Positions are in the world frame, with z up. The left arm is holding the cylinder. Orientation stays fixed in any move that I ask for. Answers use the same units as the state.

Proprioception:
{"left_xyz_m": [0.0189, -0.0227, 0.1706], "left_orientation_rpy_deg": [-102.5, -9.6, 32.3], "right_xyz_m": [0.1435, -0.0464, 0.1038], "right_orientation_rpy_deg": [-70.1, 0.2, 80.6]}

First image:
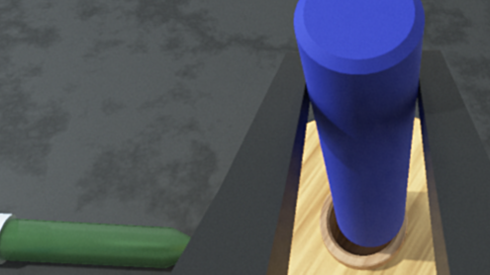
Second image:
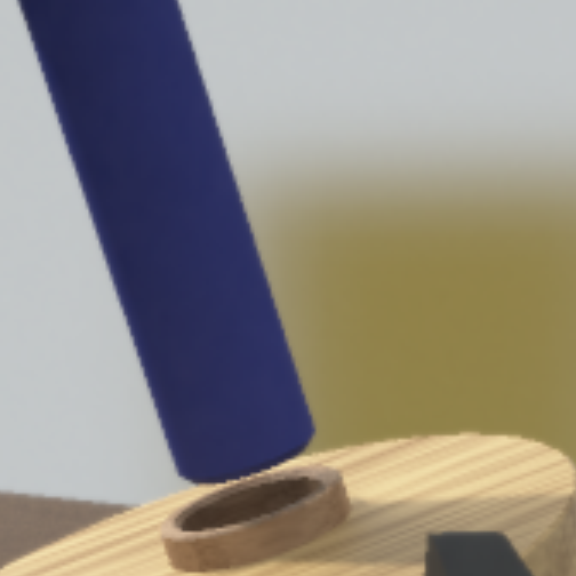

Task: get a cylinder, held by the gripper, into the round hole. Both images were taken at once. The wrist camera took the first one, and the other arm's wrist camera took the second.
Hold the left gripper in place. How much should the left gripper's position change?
[0.0000, 0.0000, 0.0000]
